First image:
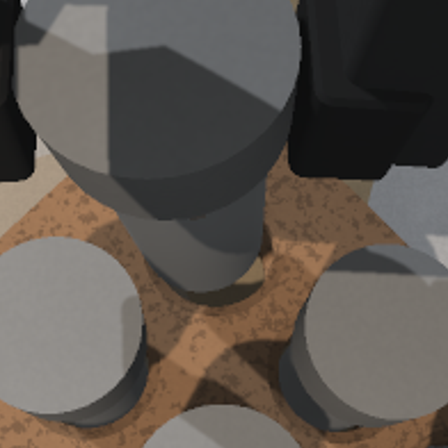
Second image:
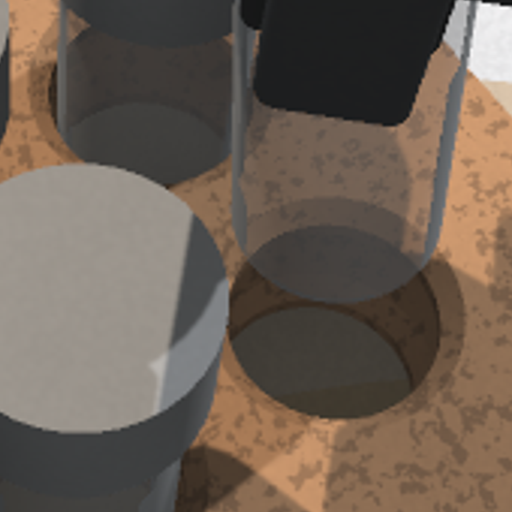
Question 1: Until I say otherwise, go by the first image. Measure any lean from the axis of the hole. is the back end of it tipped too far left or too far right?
left

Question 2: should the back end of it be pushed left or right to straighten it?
right

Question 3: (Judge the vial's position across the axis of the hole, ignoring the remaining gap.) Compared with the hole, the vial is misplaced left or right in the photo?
Left

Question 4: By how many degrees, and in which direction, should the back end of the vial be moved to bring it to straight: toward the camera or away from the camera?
5°, away from the camera

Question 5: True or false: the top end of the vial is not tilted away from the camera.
True

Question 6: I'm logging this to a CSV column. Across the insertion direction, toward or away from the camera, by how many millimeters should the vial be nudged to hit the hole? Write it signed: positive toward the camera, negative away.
-2

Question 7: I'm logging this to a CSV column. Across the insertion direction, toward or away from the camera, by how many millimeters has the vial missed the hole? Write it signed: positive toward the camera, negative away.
2

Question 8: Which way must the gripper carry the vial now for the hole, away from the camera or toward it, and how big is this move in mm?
Away from the camera, 2 mm.
